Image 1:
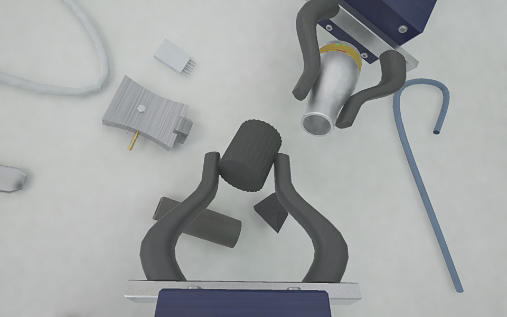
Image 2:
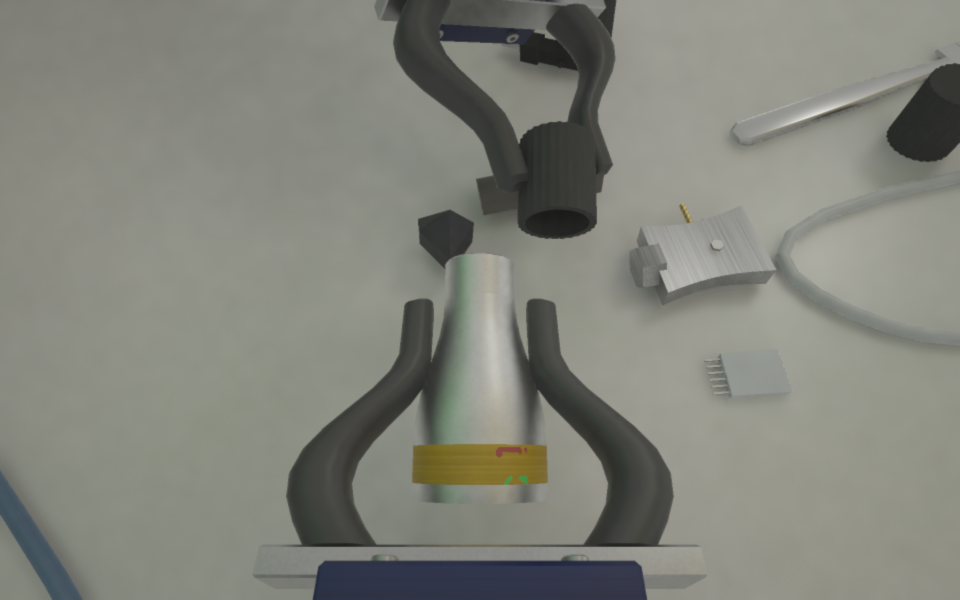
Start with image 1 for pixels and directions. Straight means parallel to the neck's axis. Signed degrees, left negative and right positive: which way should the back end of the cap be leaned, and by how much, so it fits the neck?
+2°
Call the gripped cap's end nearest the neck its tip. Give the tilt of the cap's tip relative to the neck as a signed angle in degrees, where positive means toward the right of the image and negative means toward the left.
+2°
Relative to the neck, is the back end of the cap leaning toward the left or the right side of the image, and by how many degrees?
Toward the left side, 2 degrees
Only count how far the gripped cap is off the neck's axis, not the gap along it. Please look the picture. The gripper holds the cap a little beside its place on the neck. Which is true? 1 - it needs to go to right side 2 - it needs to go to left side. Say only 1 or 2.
1
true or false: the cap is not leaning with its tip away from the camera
false
